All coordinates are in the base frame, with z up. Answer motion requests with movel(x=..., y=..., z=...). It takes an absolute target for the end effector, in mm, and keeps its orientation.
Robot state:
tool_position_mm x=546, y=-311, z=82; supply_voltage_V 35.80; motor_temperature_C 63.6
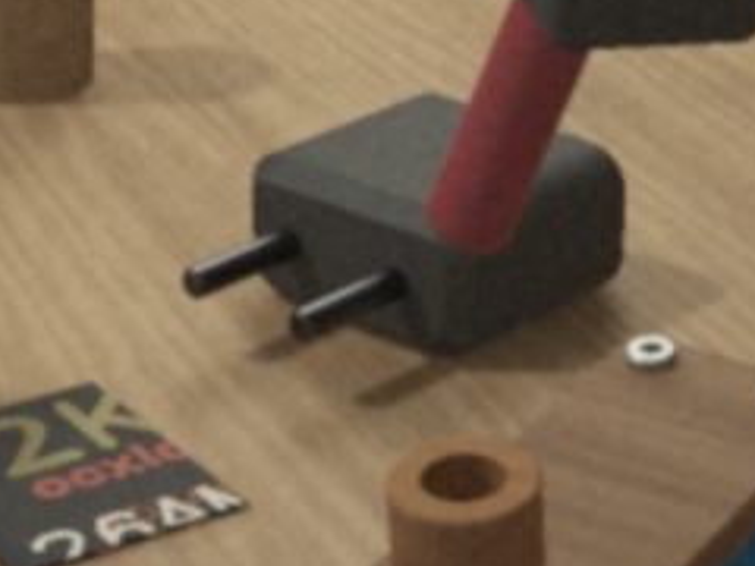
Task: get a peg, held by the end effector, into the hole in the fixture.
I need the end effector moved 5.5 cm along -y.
movel(x=546, y=-366, z=82)
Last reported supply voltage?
35.80 V
